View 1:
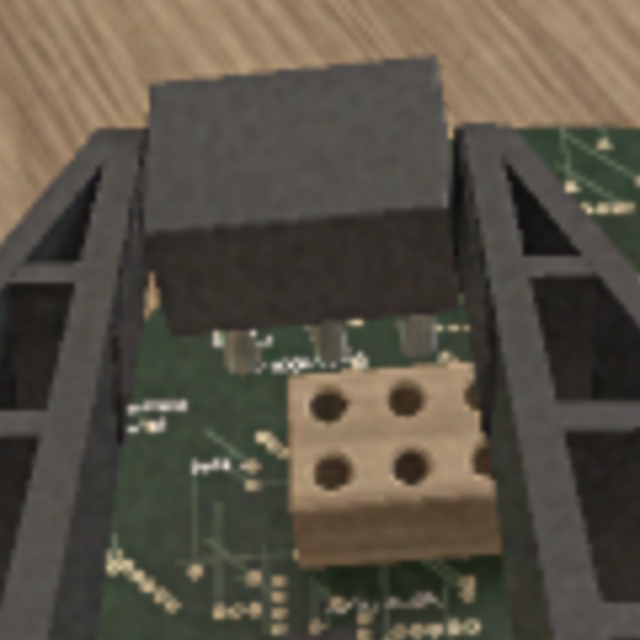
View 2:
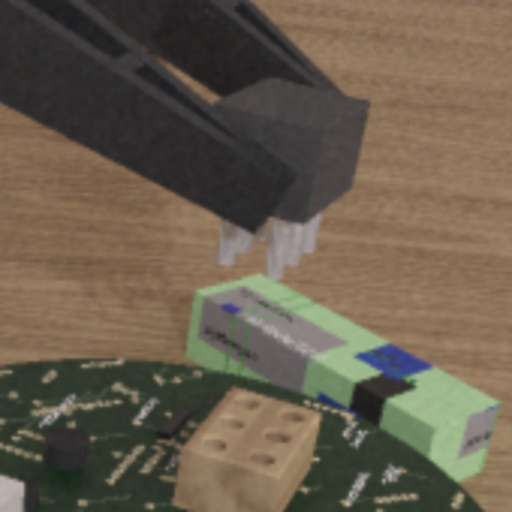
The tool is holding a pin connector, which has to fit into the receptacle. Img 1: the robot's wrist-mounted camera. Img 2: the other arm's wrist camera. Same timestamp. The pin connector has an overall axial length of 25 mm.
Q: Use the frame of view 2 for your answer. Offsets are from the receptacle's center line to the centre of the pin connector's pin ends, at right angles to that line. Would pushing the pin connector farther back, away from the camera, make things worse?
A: Yes

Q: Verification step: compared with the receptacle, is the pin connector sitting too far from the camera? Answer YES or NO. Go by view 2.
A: YES

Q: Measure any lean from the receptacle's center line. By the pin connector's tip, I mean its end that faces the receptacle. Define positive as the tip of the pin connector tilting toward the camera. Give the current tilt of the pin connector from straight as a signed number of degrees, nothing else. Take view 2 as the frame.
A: 4

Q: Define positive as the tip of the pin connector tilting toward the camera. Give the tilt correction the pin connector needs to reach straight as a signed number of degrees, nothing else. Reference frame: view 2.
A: -4

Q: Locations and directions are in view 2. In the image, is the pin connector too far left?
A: Yes

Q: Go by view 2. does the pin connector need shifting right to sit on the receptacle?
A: yes
